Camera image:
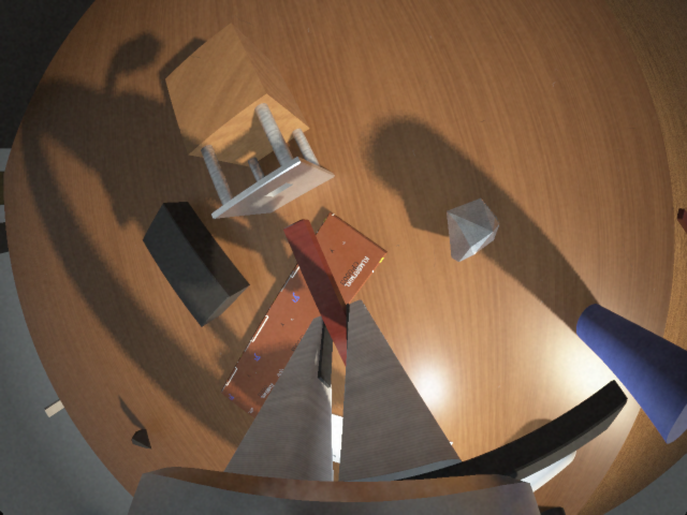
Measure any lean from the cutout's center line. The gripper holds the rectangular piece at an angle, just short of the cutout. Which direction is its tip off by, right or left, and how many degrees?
Right, 3 degrees
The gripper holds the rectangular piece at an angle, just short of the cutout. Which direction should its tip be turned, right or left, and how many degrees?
Left, 3 degrees
